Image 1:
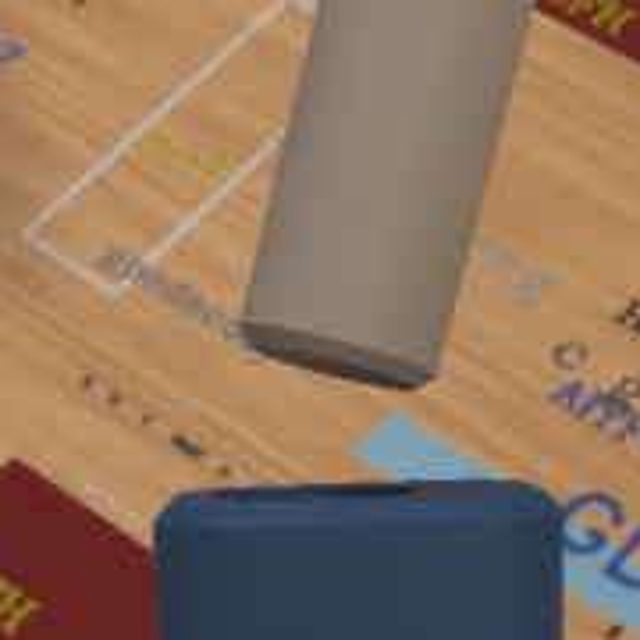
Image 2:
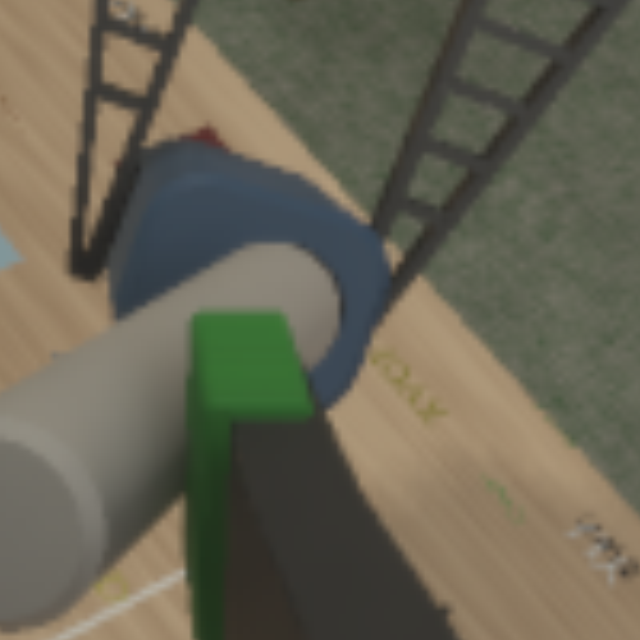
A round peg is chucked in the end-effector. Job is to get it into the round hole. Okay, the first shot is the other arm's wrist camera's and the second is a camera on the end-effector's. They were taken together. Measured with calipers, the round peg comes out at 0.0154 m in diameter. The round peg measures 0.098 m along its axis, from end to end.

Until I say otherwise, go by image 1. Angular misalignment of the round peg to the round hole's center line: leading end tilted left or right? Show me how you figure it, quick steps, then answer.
Leading end at (332,368)
20 mm back along its center line: (401,98)
If it were straight, that would be at (327,85)
The difference has a component of 75.3 px right
At about 13.67 px/mm, that's 75.3 / 13.67 = 5.5 mm
Its rear end leans asin(5.5 / 20) = 16° that way, so its leading end points left
Answer: left
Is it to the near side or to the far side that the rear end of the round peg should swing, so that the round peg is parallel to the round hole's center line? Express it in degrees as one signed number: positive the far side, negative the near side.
-6
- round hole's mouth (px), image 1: (313,492)
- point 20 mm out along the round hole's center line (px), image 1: (306,221)
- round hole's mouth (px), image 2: (276,309)
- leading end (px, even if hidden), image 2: (274,308)
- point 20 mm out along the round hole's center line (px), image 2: (295,338)
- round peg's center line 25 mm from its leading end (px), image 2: (226,345)
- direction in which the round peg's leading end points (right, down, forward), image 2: [0.29, -0.19, 0.94]
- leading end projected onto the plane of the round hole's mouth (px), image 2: (266,295)
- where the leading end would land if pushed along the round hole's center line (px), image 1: (335,493)
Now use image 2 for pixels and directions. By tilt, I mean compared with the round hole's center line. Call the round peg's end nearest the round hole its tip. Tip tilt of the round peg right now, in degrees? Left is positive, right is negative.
-17°
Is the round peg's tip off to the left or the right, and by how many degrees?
The right, 17°
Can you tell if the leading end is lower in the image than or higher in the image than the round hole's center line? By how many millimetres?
1.7 mm higher
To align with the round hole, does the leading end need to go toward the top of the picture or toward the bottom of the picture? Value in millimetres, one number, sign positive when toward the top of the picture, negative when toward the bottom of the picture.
-1.7
